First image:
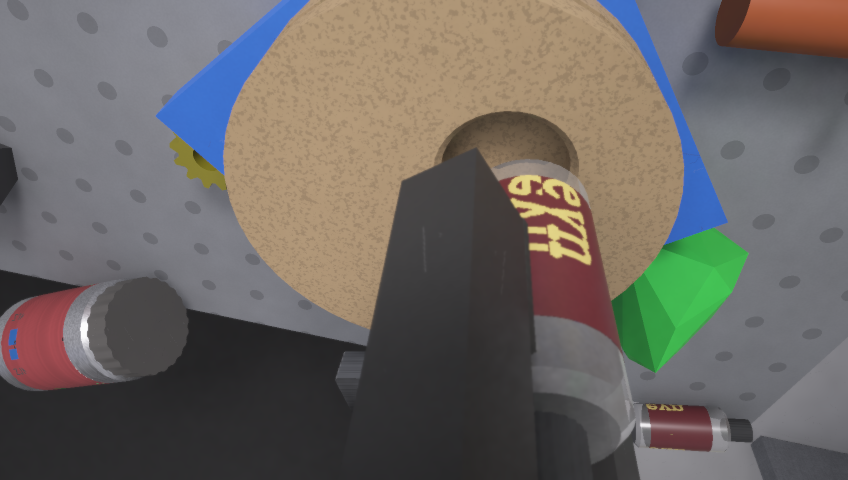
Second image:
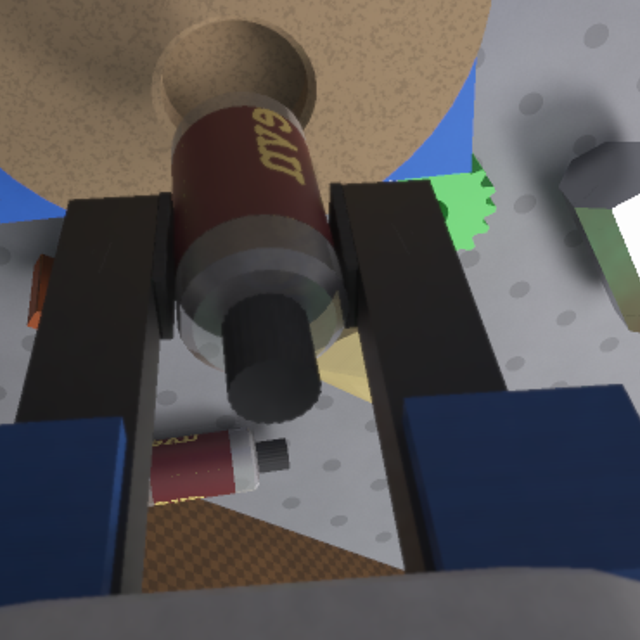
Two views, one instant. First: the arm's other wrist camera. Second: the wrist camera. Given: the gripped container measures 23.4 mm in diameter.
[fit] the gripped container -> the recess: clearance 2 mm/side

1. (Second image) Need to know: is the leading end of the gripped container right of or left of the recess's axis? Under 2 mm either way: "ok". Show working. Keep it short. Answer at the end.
Leading end at (238, 146), recess at (234, 93)
Gap along the axis ≈ 12.3 mm
Pushed straight in, it lands at (236, 112)
Its miss has a component of 1.3 px right
Scale that way ≈ 5.39 px/mm
Offset = 1.3 / 5.39 = 0.2 mm
Answer: ok
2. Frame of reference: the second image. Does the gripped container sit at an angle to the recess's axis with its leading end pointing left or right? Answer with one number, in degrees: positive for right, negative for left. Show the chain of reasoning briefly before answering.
Leading end at (238, 146)
50 mm back along its center line: (267, 343)
If it were straight, that would be at (246, 342)
The difference has a component of 21.4 px right
At about 7.66 px/mm, that's 21.4 / 7.66 = 2.8 mm
Its rear end leans asin(2.8 / 50) = 3° that way, so its leading end points left
Answer: -3
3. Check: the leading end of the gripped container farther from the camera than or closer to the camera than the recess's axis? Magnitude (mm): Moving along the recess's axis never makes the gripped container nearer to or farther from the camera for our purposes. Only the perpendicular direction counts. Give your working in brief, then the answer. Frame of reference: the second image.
The second image: leading end at (238, 146), recess at (234, 93)
The first image: leading end at (524, 205), recess at (504, 175)
Let g be the gap along the axis, d the offset away from the second image's camera, and s the offset to the right in the second image
s ≈ 0.2 mm
In the second image it looks 9.1 mm out along the axis: 0.46 g + 0.89 d = 9.1
In the first image it looks 6.1 mm out along the axis: 0.6 g - 0.31 d - 0.73 s = 6.1
Solving: g = 12.4 mm, d = 3.8 mm
Answer: 3.8 mm farther
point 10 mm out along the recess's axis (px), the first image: (505, 205)
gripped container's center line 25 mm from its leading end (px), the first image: (529, 304)
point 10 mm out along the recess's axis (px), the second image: (235, 120)
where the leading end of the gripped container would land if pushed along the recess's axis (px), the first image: (521, 167)
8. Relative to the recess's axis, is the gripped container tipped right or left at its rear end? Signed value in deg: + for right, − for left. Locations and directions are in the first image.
-1
